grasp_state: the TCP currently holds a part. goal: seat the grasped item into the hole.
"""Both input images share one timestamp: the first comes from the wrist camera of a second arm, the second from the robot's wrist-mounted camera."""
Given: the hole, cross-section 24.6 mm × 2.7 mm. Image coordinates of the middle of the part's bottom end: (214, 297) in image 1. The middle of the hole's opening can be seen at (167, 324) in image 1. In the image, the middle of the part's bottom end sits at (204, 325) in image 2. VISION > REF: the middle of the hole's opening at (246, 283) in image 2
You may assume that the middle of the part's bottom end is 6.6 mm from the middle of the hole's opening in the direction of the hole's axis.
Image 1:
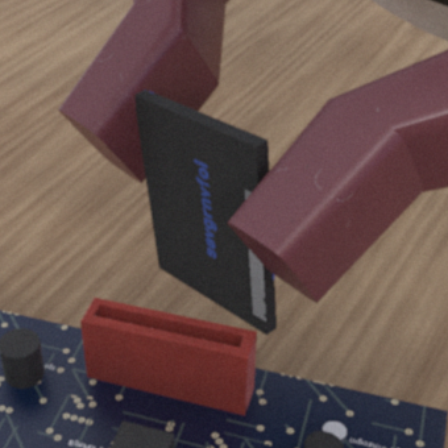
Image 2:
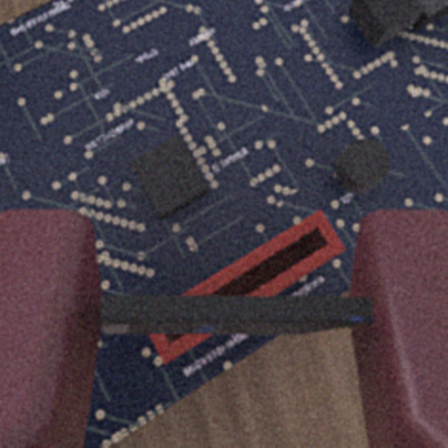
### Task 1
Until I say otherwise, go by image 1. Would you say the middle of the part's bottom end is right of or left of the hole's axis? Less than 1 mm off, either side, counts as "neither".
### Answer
right

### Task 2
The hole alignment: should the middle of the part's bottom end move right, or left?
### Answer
left

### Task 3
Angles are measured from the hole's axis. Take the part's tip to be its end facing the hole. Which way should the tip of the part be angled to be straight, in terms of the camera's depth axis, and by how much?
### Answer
Away from the camera, 1.8°

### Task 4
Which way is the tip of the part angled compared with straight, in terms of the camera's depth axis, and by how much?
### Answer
Toward the camera, 1.8°

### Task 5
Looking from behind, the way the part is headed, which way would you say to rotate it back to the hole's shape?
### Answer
Counterclockwise.

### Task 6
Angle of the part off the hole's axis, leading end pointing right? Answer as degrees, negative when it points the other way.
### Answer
5.0

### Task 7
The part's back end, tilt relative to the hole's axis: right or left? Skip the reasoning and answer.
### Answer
left

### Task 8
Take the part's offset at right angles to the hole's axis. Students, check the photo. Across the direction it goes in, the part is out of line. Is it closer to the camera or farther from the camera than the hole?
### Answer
Closer

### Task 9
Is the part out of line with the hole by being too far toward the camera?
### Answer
Yes
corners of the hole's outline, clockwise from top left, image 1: (99, 304), (243, 334), (239, 346), (93, 314)
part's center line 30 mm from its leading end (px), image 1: (197, 127)
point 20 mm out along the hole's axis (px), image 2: (258, 275)
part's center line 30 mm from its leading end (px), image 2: (238, 310)
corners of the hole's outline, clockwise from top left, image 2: (159, 325), (317, 226), (328, 244), (169, 344)
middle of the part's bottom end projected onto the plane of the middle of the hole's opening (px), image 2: (203, 325)
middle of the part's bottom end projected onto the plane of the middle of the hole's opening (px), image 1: (214, 327)

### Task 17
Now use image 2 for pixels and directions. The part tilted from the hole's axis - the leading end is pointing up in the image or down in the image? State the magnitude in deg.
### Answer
down, 2.5°

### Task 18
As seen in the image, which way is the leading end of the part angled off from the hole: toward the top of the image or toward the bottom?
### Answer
bottom
